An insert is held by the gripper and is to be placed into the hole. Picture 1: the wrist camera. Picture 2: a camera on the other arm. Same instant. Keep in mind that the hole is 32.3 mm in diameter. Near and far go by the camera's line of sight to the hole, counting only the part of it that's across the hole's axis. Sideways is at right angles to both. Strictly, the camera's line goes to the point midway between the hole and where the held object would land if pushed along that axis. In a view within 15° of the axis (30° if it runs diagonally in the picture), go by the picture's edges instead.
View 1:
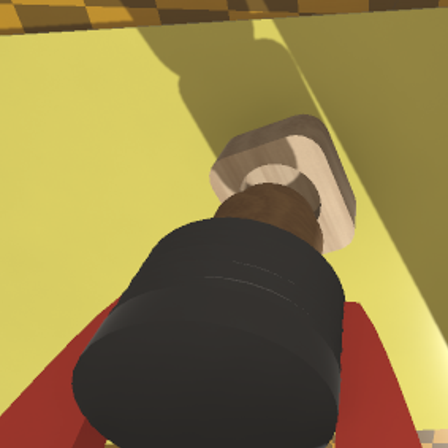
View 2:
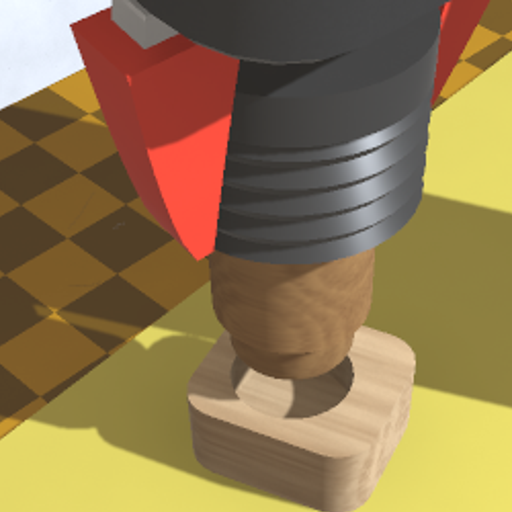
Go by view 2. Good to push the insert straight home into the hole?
Yes. It's lined up and straight, so guide it straight in.

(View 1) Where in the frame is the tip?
(274, 219)

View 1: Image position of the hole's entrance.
(280, 202)

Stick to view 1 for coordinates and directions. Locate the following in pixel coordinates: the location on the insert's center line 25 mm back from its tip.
(262, 257)

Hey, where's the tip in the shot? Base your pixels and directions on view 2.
(292, 337)

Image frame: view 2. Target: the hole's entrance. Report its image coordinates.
(292, 373)

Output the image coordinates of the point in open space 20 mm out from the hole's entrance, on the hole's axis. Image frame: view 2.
(291, 316)

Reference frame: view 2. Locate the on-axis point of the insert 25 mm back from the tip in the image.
(291, 260)

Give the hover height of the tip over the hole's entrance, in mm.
12.7

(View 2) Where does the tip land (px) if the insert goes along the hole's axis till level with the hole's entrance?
(292, 373)

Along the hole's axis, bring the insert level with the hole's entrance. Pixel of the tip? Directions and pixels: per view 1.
(280, 202)

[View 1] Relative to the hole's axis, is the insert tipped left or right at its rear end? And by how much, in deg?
0.0 deg
